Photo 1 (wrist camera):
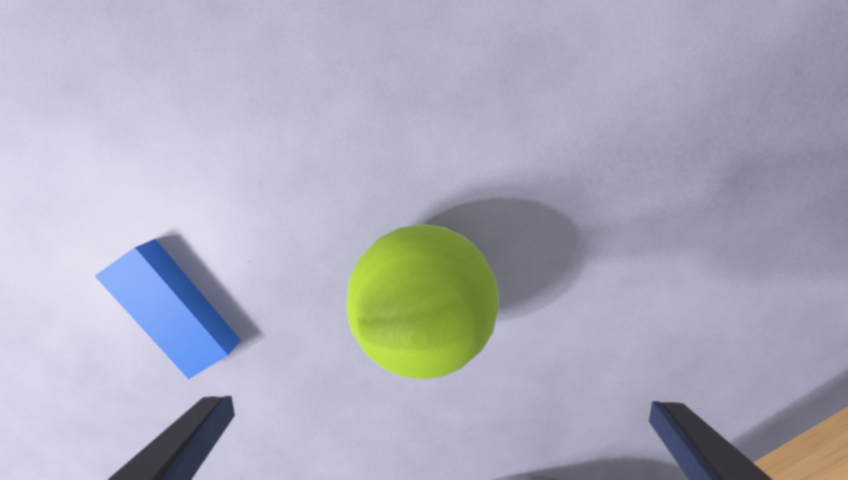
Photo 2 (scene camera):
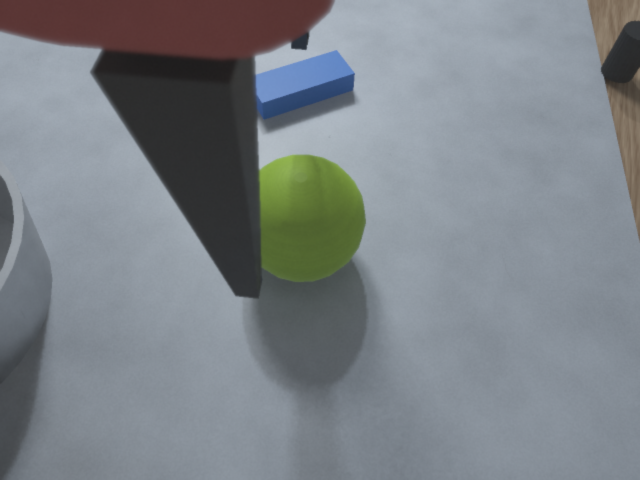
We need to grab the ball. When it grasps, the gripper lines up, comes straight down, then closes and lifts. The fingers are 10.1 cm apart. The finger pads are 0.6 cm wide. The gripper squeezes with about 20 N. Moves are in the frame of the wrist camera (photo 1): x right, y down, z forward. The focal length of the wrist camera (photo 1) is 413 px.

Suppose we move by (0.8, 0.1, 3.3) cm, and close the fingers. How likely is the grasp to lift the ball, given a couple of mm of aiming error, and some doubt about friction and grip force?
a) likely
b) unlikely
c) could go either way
b

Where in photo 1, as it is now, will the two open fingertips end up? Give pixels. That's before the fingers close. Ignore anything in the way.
(304, 367) and (618, 370)

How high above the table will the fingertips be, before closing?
4.3 cm

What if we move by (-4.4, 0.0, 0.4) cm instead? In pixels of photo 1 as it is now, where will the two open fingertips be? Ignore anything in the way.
(71, 398) and (463, 403)

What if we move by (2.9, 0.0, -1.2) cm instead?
(340, 425) and (814, 432)

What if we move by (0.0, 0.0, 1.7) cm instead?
(261, 381) and (616, 385)
